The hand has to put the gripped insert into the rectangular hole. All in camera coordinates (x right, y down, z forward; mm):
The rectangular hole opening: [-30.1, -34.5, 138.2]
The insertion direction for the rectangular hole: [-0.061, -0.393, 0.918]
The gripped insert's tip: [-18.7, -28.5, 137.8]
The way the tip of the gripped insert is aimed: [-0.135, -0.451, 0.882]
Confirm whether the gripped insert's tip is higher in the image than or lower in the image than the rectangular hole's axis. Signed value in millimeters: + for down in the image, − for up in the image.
5.3
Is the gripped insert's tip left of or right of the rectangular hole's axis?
right
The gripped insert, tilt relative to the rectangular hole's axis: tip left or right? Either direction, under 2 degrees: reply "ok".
left
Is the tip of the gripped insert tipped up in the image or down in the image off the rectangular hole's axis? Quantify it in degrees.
up, 4 degrees
